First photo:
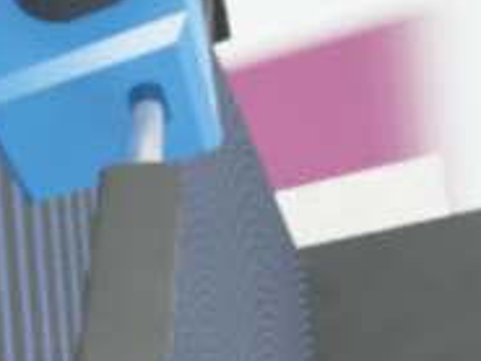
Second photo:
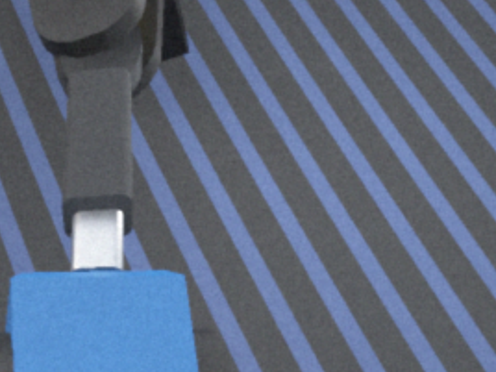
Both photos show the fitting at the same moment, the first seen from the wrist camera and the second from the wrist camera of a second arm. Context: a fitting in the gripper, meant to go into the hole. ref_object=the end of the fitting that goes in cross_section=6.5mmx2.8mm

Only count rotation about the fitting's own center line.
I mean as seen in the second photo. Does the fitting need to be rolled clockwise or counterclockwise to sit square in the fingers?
counterclockwise
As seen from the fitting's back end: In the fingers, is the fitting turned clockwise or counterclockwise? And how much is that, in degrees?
13.2° counterclockwise
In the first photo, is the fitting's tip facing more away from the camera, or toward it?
away
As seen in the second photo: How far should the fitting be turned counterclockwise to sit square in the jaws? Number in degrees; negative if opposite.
13.2
